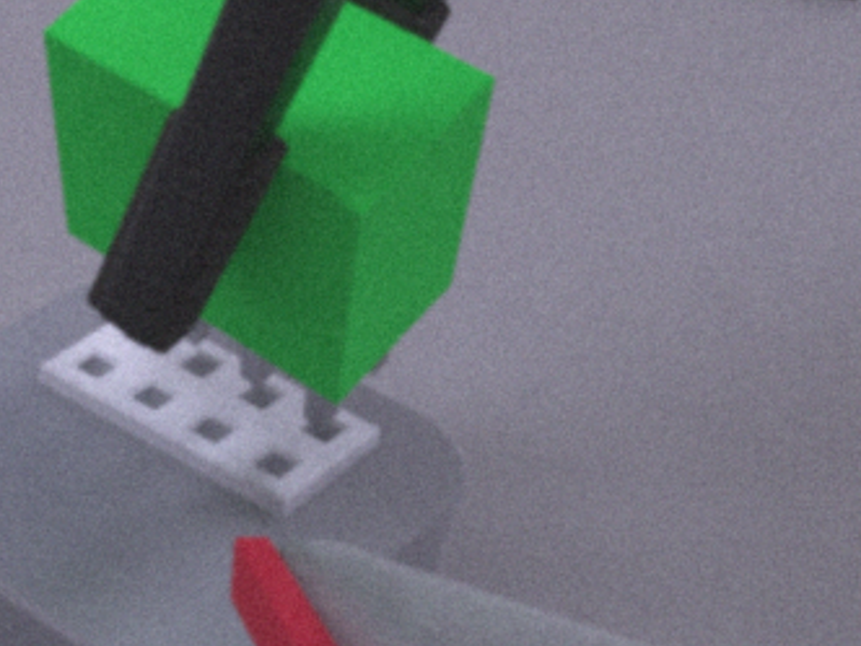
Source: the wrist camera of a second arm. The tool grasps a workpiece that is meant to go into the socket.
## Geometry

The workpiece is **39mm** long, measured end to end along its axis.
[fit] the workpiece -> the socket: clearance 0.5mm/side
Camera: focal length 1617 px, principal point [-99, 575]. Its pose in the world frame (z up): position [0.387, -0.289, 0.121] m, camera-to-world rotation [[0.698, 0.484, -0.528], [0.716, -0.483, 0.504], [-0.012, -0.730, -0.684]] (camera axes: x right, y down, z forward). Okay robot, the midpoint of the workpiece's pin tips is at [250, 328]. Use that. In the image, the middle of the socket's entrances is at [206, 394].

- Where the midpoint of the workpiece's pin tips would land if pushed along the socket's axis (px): [239, 394]

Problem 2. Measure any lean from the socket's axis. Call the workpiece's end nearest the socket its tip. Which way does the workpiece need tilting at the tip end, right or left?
Left

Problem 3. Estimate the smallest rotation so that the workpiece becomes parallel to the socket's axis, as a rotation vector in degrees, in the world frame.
[-20, -8, 0]
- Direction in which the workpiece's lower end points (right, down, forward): [0.17, 0.45, 0.88]

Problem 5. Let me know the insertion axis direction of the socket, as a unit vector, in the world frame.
[0.00, 0.00, -1.00]
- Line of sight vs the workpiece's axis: 35°

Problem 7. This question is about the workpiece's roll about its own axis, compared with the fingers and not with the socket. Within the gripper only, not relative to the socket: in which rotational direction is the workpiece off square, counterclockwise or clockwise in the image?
Clockwise

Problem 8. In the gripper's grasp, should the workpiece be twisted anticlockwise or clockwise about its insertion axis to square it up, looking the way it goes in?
Anticlockwise

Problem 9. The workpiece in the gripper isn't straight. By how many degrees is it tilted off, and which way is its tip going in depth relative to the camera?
21°, tip away from the camera
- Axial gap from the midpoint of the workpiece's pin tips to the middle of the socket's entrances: 9 mm

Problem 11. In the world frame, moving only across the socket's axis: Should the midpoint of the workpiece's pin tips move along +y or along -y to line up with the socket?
-y

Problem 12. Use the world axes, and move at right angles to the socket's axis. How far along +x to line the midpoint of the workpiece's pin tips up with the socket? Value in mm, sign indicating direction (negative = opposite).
-3

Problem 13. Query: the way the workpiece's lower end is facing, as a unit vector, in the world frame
[-0.13, 0.34, -0.93]
